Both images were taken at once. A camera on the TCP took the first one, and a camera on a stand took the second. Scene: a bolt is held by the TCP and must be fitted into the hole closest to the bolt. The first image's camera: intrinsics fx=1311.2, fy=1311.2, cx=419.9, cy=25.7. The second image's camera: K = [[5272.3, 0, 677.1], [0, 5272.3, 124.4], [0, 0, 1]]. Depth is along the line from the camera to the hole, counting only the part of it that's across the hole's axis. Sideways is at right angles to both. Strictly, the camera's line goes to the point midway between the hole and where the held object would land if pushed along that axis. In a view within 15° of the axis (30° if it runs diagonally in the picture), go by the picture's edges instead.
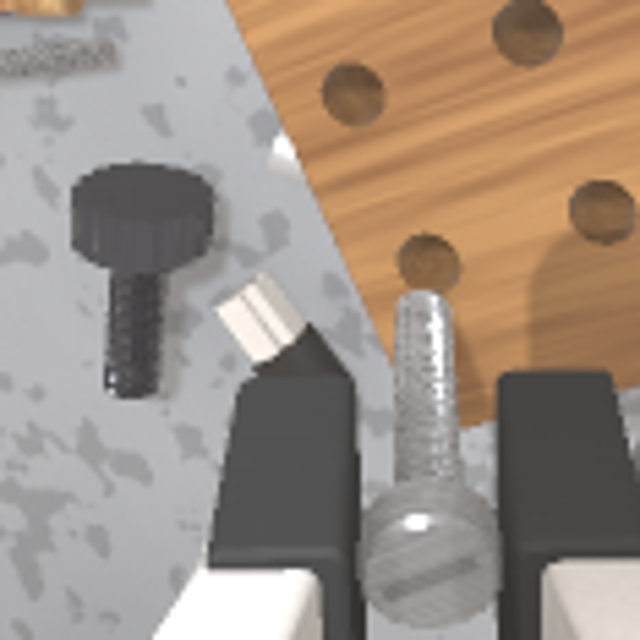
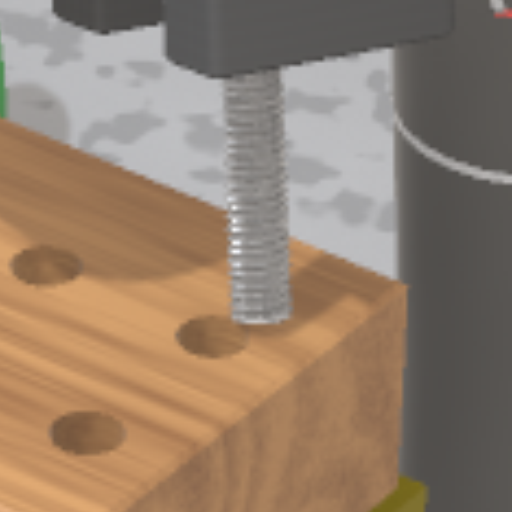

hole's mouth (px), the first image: [428, 264]
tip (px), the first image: [423, 312]
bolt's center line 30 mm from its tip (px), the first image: [429, 515]
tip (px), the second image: [261, 316]
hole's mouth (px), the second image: [213, 336]
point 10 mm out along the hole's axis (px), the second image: [216, 247]
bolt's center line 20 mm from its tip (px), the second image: [253, 110]
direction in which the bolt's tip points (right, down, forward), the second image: [0.02, 0.96, 0.27]
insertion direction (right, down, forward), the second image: [-0.07, 0.85, 0.53]
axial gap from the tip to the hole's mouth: 1.0 mm
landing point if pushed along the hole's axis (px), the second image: [261, 324]
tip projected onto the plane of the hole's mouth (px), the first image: [425, 308]

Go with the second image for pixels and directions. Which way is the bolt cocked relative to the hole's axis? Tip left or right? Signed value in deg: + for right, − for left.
4

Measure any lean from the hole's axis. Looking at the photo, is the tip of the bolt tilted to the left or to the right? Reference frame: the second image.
To the right.

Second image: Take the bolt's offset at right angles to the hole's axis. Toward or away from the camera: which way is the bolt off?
Away from the camera

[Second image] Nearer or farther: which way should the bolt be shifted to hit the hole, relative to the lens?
Nearer

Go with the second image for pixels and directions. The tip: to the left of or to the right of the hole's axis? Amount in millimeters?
right, 4.4 mm

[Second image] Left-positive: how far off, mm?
-4.4 mm

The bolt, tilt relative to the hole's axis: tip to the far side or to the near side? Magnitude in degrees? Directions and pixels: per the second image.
near side, 17°

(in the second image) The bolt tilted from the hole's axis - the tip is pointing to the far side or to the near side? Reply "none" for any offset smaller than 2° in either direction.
near side
